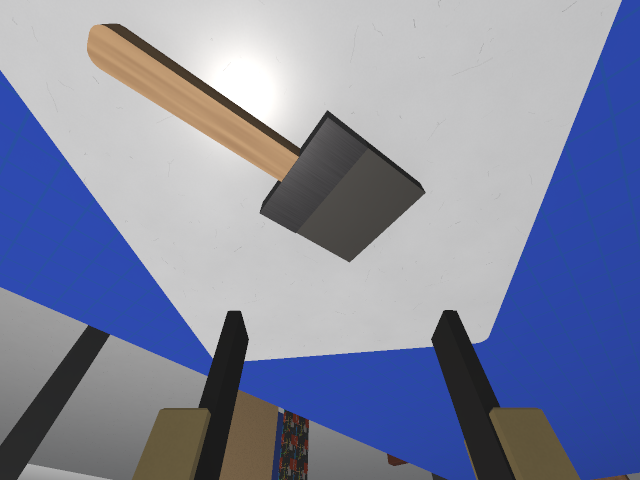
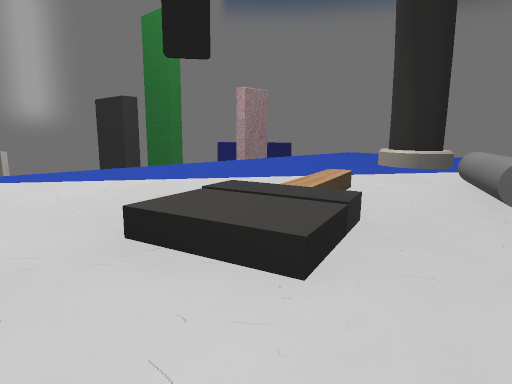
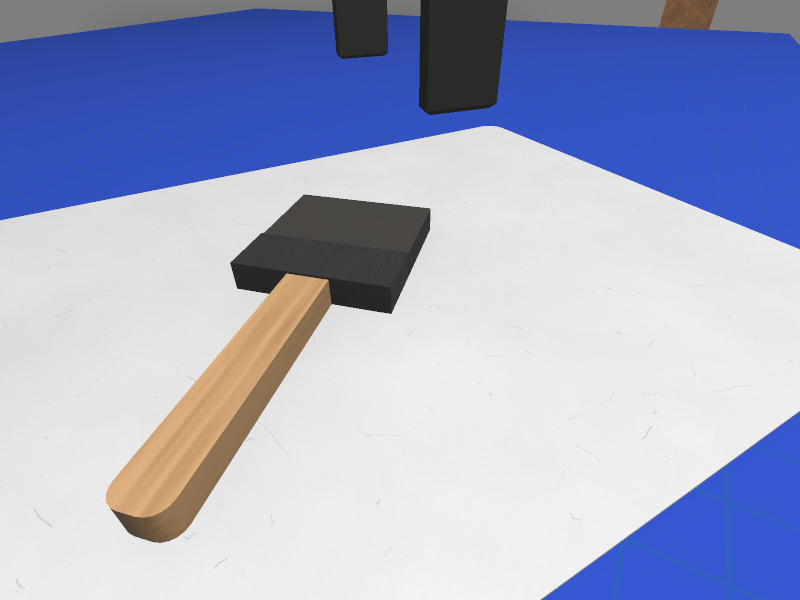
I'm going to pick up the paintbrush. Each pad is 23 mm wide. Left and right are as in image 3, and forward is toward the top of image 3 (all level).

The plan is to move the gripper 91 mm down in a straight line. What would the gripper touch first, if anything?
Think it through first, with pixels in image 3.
Path of the gripper's tip: [400, 77] to [402, 273]
Height above the table: 75 mm to -15 mm
After 76 mm, a finger hits the table at [388, 204].
Answer: The table
